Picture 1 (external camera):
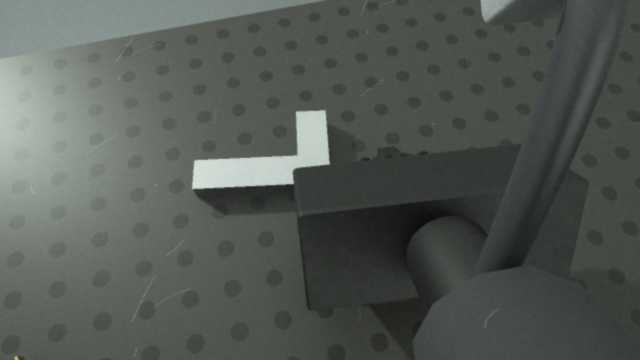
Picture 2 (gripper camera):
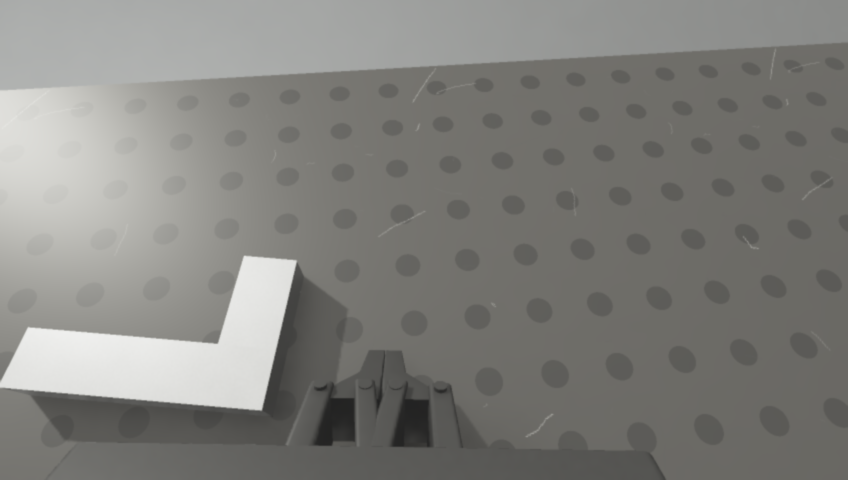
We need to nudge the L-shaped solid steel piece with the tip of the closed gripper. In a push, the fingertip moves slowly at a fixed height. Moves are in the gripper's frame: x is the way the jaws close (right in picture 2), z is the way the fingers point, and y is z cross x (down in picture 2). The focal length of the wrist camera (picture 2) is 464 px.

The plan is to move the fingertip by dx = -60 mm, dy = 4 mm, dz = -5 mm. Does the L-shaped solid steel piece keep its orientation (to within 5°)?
No
